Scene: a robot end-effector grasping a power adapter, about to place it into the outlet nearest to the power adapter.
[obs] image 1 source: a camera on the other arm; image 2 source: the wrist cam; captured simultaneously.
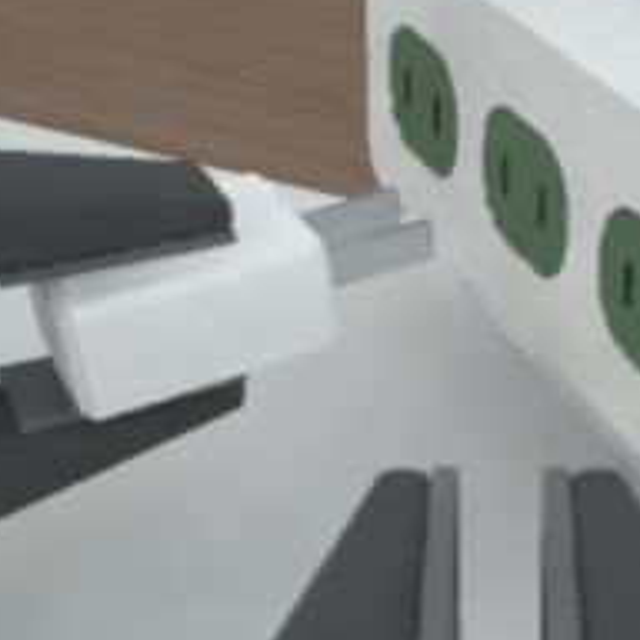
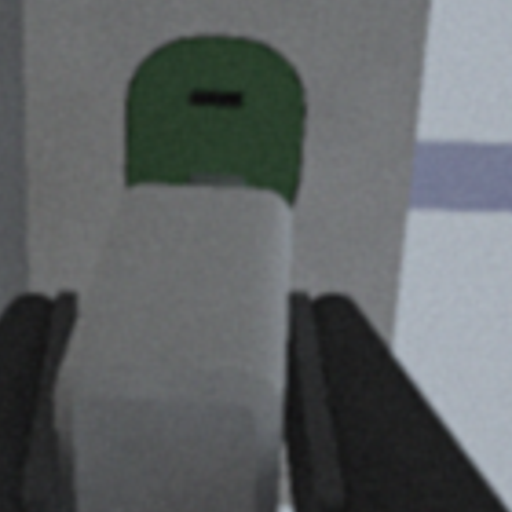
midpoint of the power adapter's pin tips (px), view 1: (415, 221)
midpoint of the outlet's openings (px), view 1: (523, 191)
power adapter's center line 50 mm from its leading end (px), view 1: (98, 314)
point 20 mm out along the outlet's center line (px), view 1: (408, 213)
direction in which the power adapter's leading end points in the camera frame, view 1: [0.89, -0.29, 0.34]
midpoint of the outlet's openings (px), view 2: (214, 142)
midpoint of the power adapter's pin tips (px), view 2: (216, 226)
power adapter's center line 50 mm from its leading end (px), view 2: (173, 476)
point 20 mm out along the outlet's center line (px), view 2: (217, 206)
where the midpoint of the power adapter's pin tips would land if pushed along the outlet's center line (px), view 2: (212, 160)
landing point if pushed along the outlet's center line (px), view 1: (530, 198)
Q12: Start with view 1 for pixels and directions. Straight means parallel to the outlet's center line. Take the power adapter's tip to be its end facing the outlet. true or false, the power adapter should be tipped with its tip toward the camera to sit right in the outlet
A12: false
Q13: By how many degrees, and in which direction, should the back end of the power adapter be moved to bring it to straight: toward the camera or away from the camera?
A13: 3°, toward the camera
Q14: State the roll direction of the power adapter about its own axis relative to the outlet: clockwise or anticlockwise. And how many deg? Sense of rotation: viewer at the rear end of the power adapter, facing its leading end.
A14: anticlockwise, 2°
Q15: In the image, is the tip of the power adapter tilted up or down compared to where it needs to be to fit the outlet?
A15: up
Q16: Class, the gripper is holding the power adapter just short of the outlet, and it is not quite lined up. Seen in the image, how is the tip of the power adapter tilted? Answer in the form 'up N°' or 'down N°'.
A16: up 5°
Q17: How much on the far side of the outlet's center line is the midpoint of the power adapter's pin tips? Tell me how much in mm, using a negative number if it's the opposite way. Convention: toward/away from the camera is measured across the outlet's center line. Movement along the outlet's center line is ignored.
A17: -2.3
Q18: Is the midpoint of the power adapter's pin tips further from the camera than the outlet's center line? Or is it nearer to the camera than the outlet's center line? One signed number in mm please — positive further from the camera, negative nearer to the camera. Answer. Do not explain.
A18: -2.3
